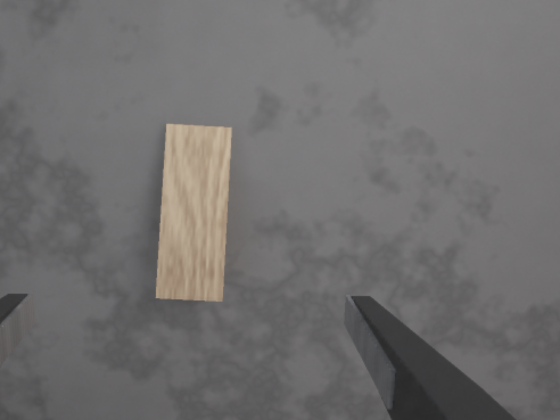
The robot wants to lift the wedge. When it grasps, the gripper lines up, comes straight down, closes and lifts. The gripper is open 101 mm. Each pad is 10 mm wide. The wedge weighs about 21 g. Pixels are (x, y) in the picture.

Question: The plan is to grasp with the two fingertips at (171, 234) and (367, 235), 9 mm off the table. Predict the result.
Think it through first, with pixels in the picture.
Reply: Way in: a finger hits the wedge at (167, 248).
Answer: A finger hits the wedge on the way in.
